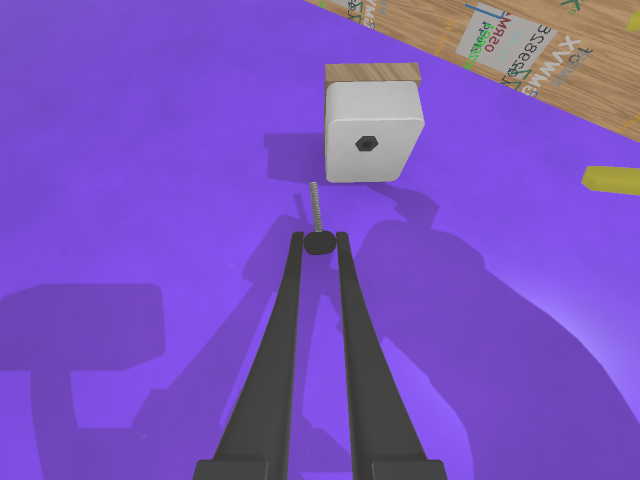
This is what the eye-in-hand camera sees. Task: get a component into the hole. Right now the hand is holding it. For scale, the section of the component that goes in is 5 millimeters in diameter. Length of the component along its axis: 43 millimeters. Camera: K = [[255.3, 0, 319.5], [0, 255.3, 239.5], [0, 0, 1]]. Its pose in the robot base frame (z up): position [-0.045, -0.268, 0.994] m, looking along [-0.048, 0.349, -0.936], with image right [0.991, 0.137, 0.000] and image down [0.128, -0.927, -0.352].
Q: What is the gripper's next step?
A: Swing the component's tail end 4° left and 12° toward the camera, pivoting on its tip. Move the component 31 mm right and 22 mm toward the camera. Then guide it straight in.

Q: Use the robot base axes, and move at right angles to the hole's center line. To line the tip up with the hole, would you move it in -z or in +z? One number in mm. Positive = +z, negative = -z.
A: 25

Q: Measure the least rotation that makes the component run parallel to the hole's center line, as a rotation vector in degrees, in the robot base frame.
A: [-11, -2, -5]

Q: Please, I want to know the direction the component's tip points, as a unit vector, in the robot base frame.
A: [-0.24, 0.95, 0.20]

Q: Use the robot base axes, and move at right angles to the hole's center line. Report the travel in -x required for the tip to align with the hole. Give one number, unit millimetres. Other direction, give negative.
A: -28

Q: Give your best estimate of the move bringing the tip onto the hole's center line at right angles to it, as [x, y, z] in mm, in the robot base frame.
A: [28.3, 4.6, 25.4]

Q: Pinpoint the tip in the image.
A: (313, 183)

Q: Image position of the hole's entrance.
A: (366, 145)

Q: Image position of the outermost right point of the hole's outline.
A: (372, 144)

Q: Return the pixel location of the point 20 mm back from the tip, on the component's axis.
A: (316, 215)

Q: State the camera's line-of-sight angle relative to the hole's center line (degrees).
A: 50°

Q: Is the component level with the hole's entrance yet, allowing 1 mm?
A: No

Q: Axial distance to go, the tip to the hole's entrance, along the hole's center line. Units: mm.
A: 6 mm

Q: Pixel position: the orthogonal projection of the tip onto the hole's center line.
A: (367, 154)

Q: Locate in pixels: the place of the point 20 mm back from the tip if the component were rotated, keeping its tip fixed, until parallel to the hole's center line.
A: (313, 213)

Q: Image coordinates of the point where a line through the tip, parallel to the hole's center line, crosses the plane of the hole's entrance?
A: (313, 174)
